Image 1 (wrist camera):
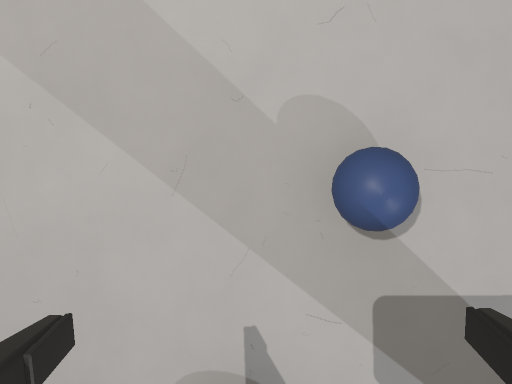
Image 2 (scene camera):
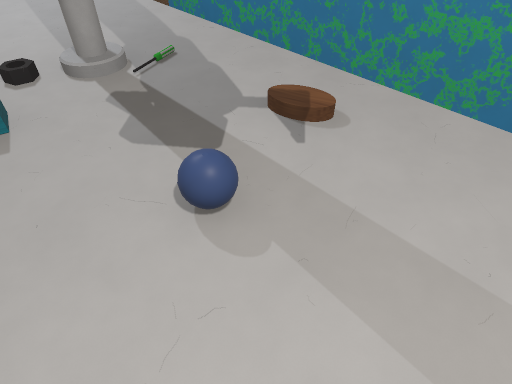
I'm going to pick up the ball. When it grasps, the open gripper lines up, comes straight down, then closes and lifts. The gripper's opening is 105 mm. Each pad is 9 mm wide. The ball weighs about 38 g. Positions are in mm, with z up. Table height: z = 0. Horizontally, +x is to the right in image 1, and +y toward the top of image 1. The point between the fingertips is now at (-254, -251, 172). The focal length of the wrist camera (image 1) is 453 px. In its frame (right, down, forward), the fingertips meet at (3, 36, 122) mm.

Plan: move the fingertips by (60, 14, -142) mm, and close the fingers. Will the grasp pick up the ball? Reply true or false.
true

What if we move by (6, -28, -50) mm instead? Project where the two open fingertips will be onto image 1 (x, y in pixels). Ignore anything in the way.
(147, 337) and (418, 333)

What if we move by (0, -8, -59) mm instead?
(135, 281) and (398, 276)

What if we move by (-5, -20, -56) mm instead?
(122, 310) and (385, 306)

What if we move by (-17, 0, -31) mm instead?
(62, 287) and (373, 281)

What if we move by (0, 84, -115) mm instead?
(159, 62) and (373, 56)

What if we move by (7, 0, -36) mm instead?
(136, 282) and (439, 277)
